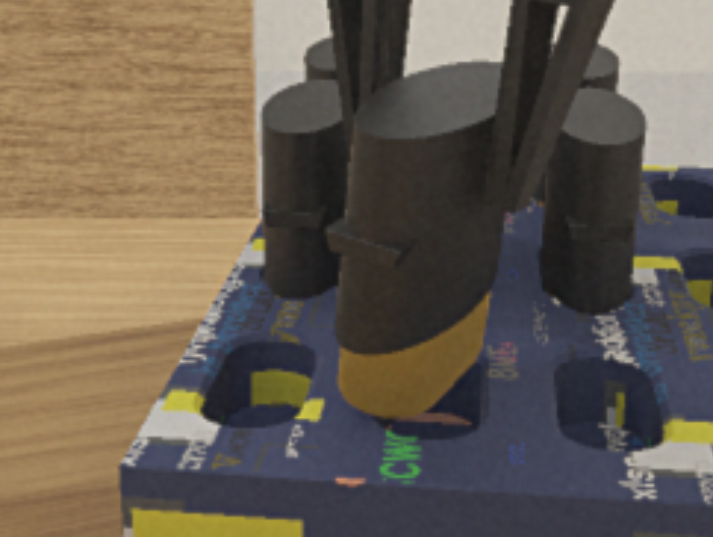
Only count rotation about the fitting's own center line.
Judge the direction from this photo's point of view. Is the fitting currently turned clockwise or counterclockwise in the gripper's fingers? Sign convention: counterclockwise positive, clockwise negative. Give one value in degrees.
5.8
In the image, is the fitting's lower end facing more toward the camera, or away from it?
Away
